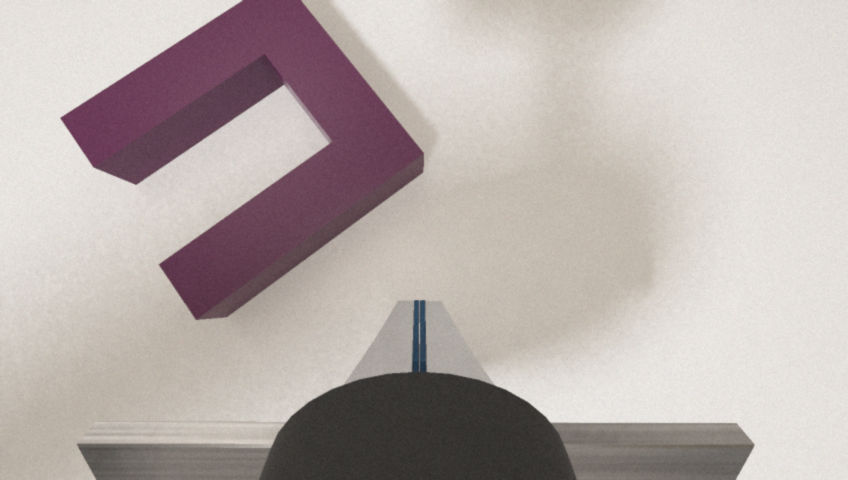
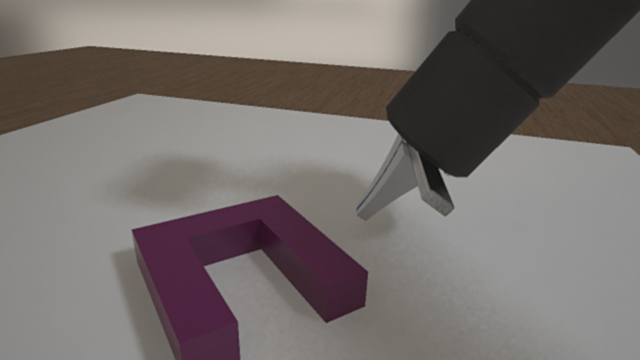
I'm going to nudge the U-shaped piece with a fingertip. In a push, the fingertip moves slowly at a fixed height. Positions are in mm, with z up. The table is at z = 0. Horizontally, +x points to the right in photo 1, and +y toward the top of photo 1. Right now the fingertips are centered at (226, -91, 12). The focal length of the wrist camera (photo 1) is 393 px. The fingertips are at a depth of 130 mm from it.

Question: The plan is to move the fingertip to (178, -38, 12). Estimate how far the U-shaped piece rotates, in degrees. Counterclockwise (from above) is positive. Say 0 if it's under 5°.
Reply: 0

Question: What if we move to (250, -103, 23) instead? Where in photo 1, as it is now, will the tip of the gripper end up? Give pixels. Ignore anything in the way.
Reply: (499, 349)
